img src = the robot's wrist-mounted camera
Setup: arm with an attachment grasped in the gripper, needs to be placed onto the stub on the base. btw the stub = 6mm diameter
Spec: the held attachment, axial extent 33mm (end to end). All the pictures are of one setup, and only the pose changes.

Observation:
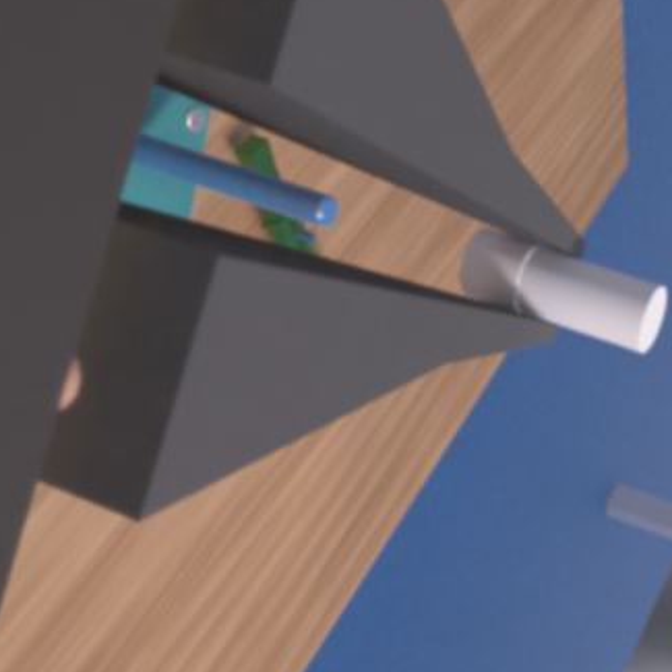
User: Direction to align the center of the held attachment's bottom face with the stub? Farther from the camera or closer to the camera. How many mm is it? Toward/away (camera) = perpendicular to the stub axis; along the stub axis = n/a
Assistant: 0.0 mm
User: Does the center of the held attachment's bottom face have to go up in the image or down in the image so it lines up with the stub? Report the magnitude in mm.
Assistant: 0.0 mm
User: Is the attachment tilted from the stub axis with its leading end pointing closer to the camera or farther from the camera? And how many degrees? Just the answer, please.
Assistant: 0 degrees
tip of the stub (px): (330, 212)
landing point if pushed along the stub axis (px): (330, 212)
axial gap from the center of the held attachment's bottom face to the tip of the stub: 29.3 mm

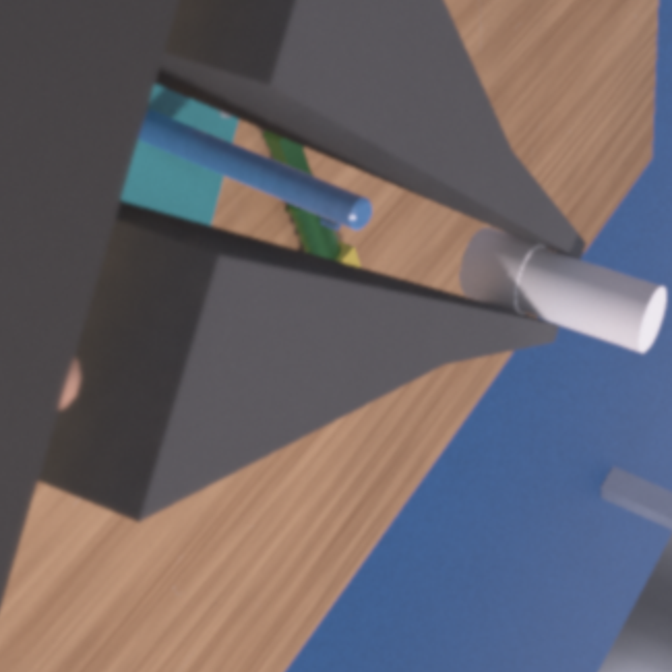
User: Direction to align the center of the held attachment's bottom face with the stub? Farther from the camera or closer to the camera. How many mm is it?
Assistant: 3.9 mm closer
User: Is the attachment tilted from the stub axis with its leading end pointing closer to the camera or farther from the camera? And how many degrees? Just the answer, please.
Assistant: 0 degrees
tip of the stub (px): (363, 215)
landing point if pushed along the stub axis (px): (374, 219)
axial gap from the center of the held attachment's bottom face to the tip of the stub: 20.7 mm

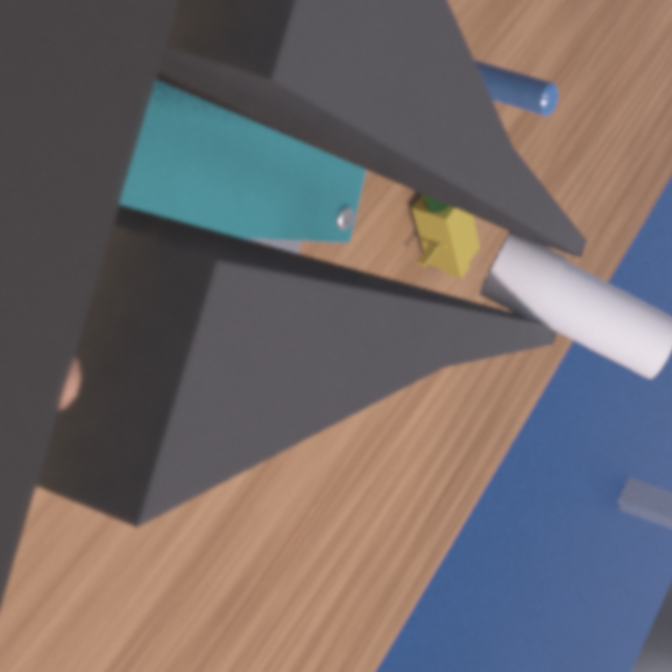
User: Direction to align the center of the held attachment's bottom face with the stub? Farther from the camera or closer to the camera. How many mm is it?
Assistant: 12.3 mm farther
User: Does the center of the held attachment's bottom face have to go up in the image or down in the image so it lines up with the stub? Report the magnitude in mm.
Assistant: 29.0 mm up
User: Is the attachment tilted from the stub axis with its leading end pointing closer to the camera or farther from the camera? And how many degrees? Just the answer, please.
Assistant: 23 degrees closer
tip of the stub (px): (552, 100)
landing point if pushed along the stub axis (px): (479, 255)
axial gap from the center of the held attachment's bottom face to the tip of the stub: 2.7 mm

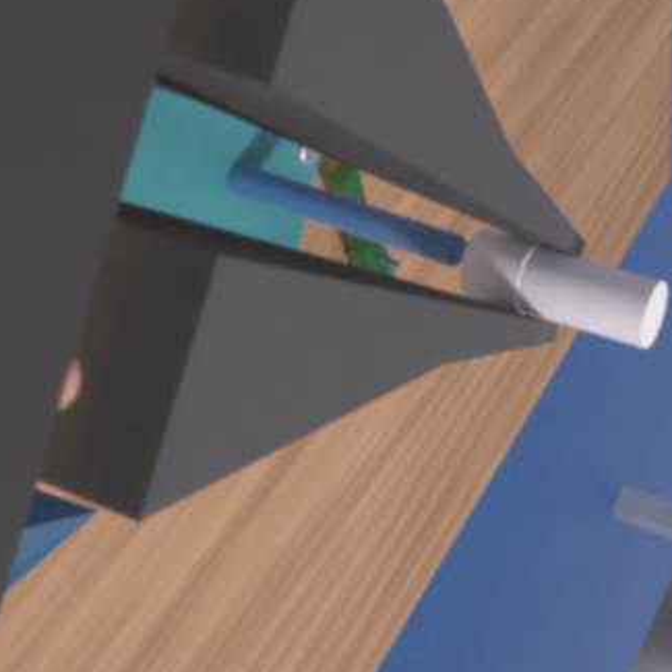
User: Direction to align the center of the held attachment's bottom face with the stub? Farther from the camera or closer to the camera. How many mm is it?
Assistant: 1.7 mm farther
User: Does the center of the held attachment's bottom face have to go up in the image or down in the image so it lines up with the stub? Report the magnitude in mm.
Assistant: 0.9 mm up
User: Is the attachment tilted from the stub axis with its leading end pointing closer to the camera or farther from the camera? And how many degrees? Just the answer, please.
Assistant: 0 degrees
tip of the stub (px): (460, 252)
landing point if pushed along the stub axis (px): (454, 255)
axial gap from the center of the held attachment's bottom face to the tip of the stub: 4.2 mm

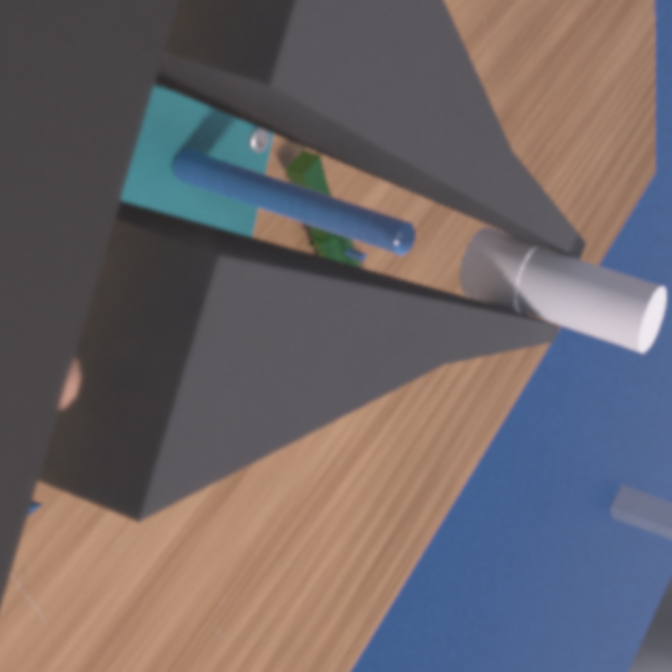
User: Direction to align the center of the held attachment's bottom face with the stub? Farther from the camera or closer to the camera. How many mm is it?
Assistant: 3.6 mm closer
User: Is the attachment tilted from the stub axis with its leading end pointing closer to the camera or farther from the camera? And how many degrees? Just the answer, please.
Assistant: 0 degrees
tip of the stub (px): (408, 239)
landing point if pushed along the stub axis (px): (418, 241)
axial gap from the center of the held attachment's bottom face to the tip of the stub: 11.6 mm

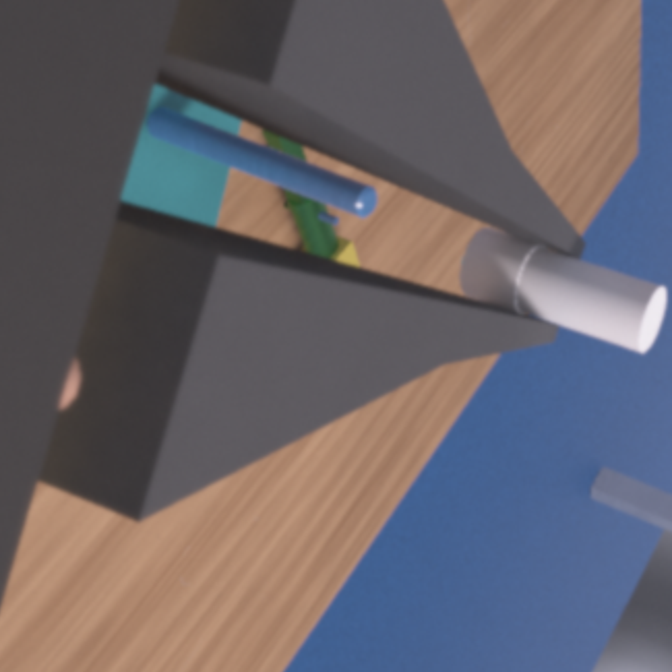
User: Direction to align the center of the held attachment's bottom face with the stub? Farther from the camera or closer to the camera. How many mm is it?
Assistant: 3.4 mm farther
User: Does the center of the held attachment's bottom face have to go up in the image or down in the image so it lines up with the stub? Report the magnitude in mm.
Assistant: 2.8 mm up
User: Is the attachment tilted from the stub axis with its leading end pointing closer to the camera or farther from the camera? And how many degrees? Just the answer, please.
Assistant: 1 degree farther
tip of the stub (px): (369, 203)
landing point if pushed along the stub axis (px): (354, 214)
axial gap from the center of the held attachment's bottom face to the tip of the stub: 24.4 mm

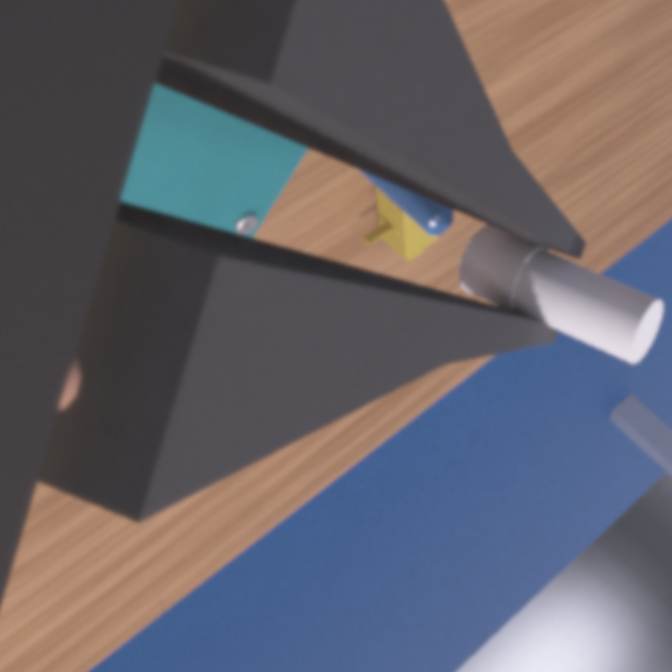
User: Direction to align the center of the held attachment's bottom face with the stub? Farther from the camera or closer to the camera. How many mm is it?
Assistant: 2.3 mm closer
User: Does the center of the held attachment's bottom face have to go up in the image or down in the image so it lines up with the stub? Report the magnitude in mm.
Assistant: 0.1 mm up
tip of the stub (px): (443, 224)
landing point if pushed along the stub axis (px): (447, 229)
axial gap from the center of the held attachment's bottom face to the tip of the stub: 7.7 mm

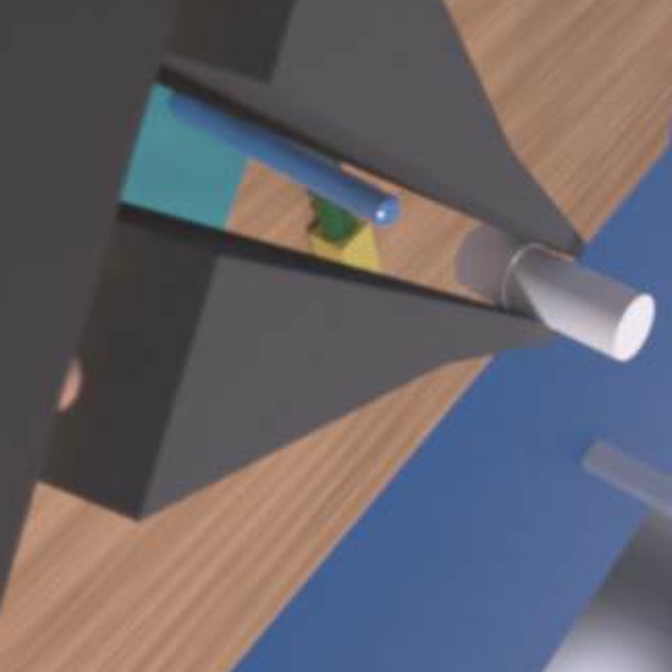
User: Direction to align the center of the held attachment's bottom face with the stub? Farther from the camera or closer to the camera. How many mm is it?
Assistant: 3.9 mm closer
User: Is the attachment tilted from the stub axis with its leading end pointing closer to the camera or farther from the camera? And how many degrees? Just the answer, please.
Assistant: 10 degrees farther
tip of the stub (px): (391, 213)
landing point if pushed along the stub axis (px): (402, 216)
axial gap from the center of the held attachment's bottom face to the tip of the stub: 15.8 mm
